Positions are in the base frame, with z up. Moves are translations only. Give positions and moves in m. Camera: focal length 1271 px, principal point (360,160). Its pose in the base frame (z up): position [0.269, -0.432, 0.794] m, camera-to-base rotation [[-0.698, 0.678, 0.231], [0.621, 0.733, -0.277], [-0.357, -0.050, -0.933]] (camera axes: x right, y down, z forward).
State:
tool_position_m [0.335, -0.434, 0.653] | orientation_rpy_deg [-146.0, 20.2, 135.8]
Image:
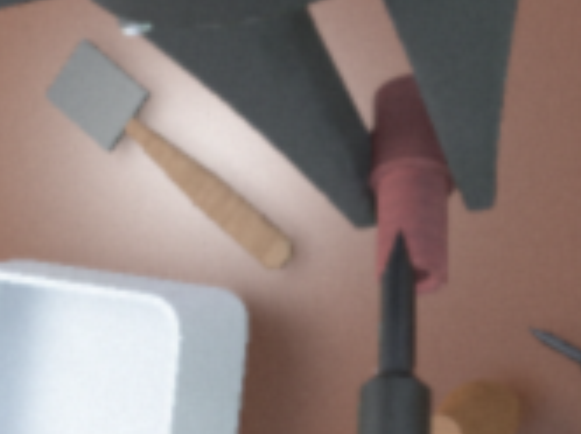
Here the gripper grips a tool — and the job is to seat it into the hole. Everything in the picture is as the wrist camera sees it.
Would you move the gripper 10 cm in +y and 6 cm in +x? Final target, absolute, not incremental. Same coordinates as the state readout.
[0.395, -0.334, 0.653]
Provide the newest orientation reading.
[-146.0, 20.2, 135.8]
